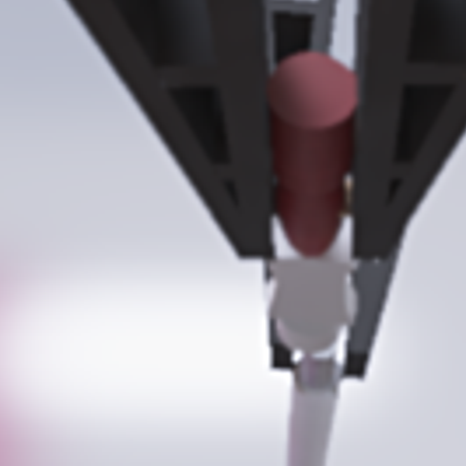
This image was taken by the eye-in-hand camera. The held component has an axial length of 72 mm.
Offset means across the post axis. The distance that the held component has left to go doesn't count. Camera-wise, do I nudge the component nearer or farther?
farther
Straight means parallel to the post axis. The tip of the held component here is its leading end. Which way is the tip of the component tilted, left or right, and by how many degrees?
Right, 2 degrees
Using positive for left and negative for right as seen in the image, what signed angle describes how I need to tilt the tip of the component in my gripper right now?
2°
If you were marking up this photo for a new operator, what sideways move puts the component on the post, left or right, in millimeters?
Right, 2 mm
